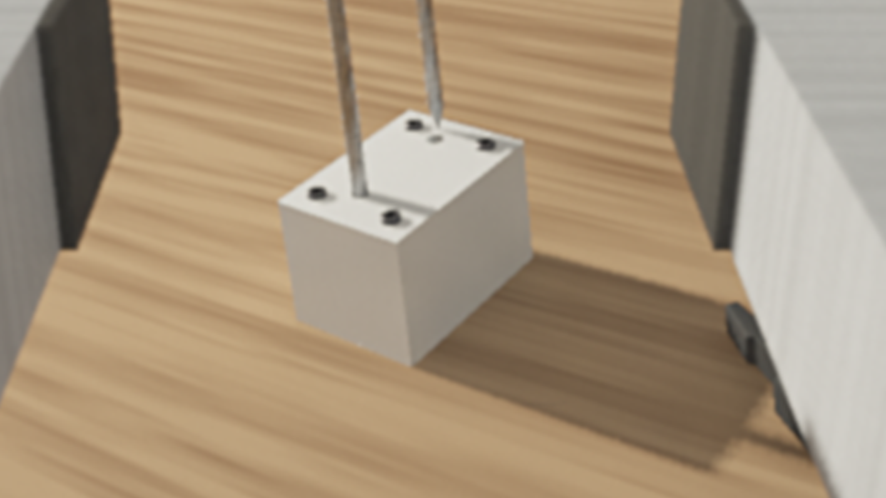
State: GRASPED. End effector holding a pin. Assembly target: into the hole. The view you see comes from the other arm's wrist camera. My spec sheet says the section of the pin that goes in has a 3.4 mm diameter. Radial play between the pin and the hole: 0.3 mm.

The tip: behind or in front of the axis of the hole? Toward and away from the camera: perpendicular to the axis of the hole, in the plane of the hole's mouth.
Behind
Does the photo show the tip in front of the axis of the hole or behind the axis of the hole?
Behind
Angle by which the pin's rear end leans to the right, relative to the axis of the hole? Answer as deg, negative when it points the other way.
0
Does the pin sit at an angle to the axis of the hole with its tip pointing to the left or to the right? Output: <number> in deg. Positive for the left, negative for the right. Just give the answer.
0
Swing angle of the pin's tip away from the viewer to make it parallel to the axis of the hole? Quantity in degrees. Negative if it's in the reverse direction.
0
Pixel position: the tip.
[438, 128]
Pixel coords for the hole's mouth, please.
[435, 139]
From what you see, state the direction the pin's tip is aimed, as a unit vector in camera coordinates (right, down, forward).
[0.11, 0.93, 0.36]
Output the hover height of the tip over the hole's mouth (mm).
0.2
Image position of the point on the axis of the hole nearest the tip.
[435, 138]
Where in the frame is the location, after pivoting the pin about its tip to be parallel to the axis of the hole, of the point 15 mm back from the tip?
[431, 64]
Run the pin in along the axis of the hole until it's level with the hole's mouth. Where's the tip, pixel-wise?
[438, 129]
